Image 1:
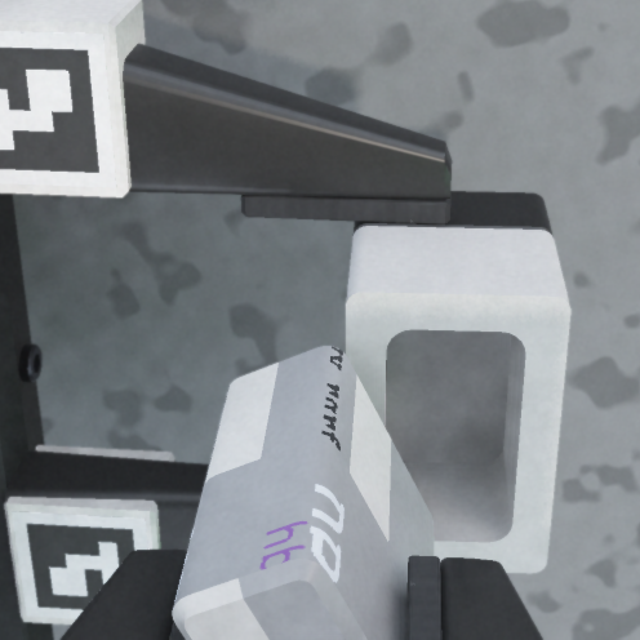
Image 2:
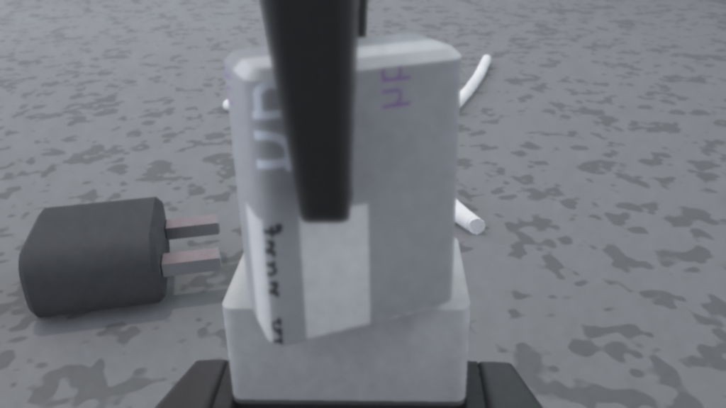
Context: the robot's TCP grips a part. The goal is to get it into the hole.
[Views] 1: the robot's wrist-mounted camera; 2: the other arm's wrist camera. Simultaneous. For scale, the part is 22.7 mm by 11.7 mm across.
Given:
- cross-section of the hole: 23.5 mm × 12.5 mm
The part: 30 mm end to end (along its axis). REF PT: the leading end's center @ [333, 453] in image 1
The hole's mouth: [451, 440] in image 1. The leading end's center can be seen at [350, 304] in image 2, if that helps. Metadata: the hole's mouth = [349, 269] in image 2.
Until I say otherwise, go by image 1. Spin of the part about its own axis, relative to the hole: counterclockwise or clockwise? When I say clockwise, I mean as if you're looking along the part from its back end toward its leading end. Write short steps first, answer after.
Across its leading end, its midline runs from [286, 470] to [381, 436]
Matched to the hole, that would run from [281, 452] to [386, 455]
So it's rolled about 25° counterclockwise
Final answer: Counterclockwise
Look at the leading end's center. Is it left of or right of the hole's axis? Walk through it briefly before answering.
Leading end at [333, 453], hole at [451, 440]
Gap along the axis ≈ 1.4 mm
Pushed straight in, it lands at [334, 445]
Its miss has a component of 117.1 px left
Scale that way ≈ 10.71 px/mm
Offset = 117.1 / 10.71 = 10.9 mm
Final answer: Left
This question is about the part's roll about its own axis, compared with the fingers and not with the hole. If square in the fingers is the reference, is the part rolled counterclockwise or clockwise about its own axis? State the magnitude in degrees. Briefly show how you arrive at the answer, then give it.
Across its leading end, its midline runs from [286, 470] to [381, 436]
Square in the fingers, that would run from [281, 452] to [386, 455]
So it's rolled about 25° counterclockwise
Final answer: Counterclockwise, 25°
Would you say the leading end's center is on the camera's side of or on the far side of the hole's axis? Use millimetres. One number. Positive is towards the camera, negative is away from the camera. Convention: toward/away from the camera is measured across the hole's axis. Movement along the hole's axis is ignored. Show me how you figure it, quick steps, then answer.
Image 1: leading end at [333, 453], hole at [451, 440]
Image 2: leading end at [350, 304], hole at [349, 269]
Let g be the gap along the axis, d the offset away from image 1's camera, and s the offset to the right in image 1
s ≈ -10.9 mm
In image 1 it looks 0.7 mm out along the axis: 0.56 g + 0.82 d + 0.07 s = 0.7
In image 2 it looks -4.2 mm out along the axis: 0.87 g - 0.04 d + 0.49 s = -4.2
Solving: g = 1.4 mm, d = 0.9 mm
Final answer: -0.9
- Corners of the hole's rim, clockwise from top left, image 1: [386, 328], [527, 332], [511, 543], [382, 539]
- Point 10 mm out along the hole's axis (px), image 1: [455, 507]
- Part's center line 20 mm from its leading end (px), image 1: [319, 601]
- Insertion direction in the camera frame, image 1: [0.03, -0.44, 0.90]
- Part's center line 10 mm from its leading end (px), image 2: [348, 229]
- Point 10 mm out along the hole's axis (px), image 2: [347, 201]
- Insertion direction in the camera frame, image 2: [0.02, 0.91, 0.41]
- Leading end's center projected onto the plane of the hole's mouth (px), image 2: [351, 314]
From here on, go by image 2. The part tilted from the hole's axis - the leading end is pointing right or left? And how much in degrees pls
0°
